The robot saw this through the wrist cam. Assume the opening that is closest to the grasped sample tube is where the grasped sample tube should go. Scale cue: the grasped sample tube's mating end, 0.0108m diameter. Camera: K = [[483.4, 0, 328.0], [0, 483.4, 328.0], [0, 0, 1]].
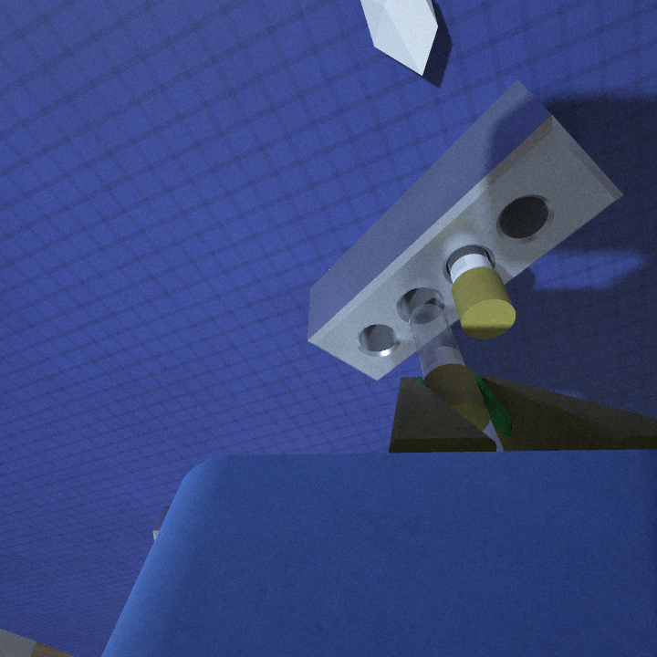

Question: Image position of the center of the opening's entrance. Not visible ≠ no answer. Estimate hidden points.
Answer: (420, 306)
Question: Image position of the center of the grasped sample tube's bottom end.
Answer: (426, 317)
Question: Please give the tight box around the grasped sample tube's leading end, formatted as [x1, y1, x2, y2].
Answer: [410, 304, 442, 330]
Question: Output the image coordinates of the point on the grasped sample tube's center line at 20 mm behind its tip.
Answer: (441, 362)
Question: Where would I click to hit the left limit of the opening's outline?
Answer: (400, 310)
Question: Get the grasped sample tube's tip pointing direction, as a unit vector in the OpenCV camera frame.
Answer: [-0.04, -0.62, 0.79]
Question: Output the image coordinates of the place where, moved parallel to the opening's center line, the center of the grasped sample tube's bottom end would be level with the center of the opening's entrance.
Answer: (425, 310)
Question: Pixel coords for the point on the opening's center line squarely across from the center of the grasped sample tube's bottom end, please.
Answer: (421, 312)
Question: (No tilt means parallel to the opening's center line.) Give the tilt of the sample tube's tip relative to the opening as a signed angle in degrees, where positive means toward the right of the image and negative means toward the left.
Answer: -4°
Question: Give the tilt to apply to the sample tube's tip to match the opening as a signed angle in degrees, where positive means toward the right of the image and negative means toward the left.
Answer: +4°
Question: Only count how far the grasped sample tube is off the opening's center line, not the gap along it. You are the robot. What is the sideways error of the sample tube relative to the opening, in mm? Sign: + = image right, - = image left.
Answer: +1.0 mm
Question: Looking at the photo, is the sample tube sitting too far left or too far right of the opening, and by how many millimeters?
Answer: Too far right, 1.0 mm
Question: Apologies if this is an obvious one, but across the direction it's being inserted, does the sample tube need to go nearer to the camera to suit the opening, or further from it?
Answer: nearer
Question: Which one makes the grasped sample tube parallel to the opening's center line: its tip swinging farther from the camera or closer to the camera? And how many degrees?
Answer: 3° closer
